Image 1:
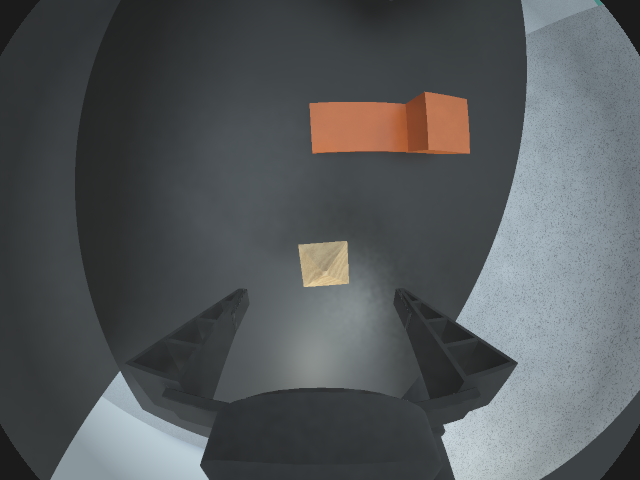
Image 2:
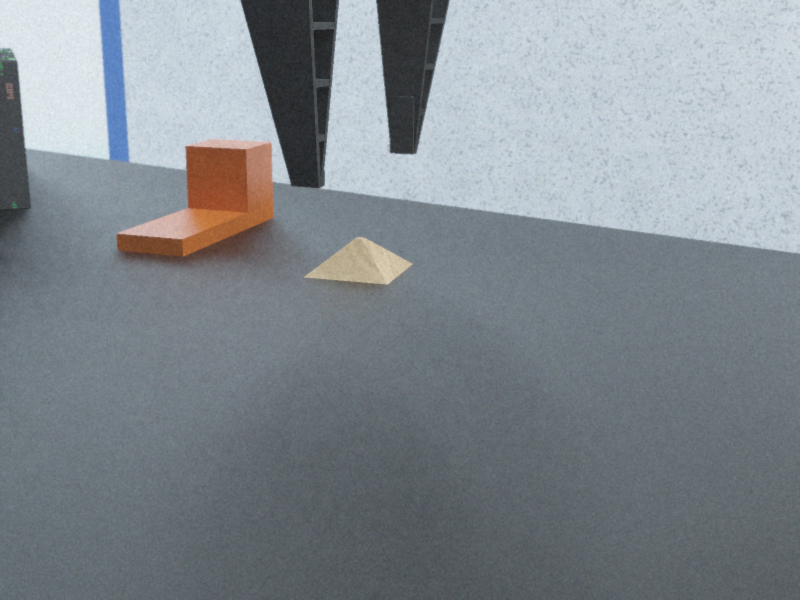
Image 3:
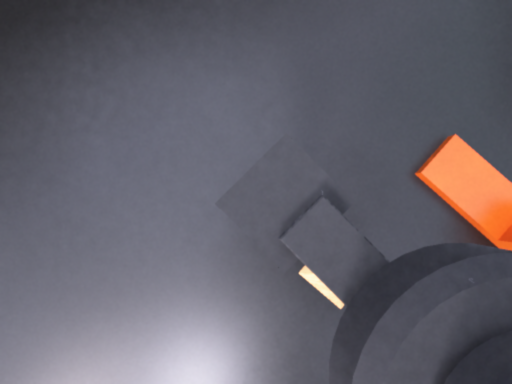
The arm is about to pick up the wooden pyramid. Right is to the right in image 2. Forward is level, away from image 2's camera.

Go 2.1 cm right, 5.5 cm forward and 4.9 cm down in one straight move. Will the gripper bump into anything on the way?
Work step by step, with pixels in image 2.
Path of the gripper's tip: [360, 168] to [401, 239]
Height above the table: 5.4 cm to 0.5 cm
After 6.6 cm, a finger hits the wooden pyramid at [344, 249].
Answer: Yes
